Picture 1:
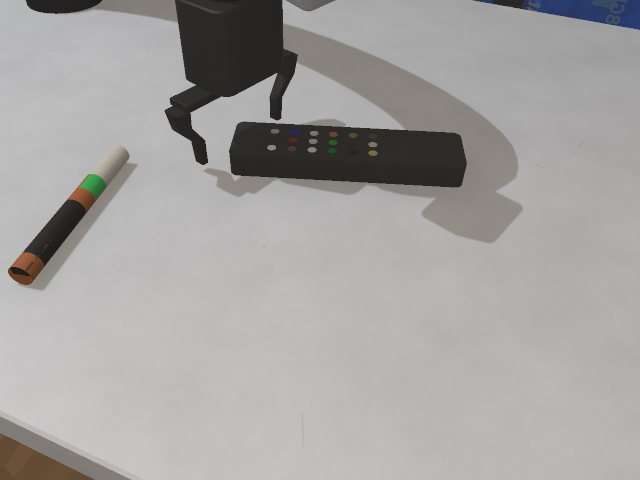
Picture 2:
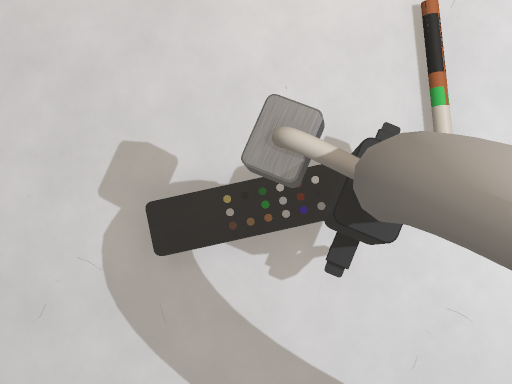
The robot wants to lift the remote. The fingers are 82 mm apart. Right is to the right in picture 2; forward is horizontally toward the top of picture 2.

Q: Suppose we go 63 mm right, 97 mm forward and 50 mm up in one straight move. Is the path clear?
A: Yes.
